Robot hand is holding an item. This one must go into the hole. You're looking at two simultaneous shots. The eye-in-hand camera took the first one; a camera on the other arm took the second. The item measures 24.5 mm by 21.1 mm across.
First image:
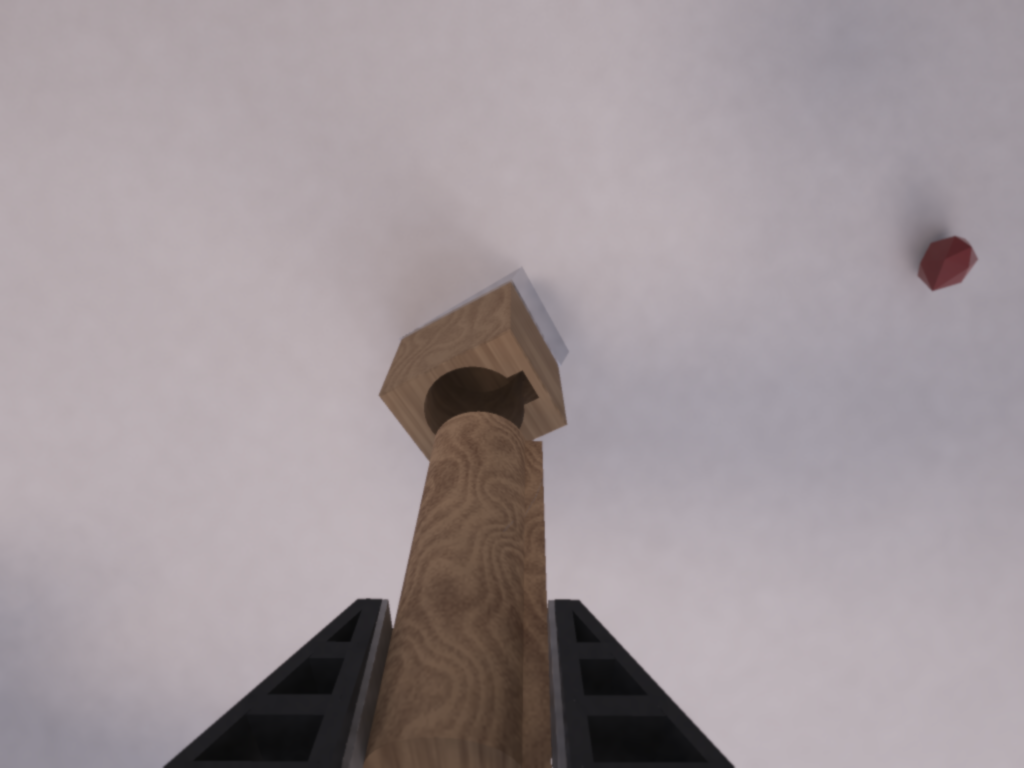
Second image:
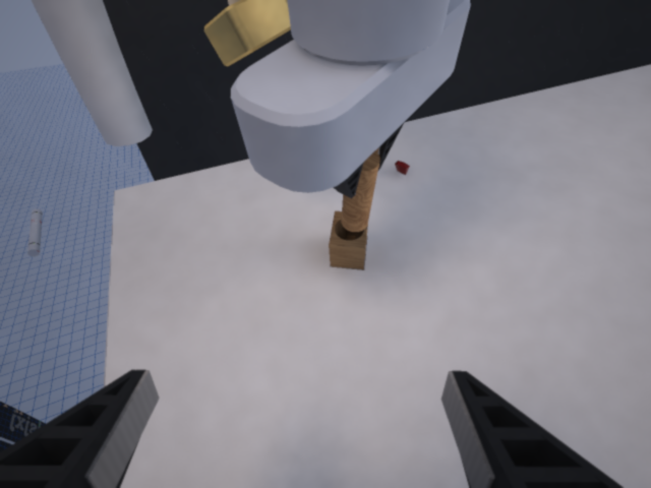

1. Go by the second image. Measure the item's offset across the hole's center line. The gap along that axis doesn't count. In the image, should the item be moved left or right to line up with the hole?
Left
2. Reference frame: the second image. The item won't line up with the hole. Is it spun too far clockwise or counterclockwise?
It's spun 29° too far clockwise.
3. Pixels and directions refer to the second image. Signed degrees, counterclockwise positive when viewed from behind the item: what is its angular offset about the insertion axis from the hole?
-29
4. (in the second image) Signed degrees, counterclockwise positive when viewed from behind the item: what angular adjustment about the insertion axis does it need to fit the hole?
+29
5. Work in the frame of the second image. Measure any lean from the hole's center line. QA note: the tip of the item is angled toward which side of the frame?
Left
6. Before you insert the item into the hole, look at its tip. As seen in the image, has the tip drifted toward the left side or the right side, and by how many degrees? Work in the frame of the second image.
The left side, 3 degrees
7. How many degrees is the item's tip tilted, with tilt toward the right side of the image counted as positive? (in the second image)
-3°
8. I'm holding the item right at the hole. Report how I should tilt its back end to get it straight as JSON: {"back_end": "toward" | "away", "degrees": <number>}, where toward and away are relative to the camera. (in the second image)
{"back_end": "away", "degrees": 4}
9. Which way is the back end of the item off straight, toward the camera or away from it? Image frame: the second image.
Toward the camera, by 4°.
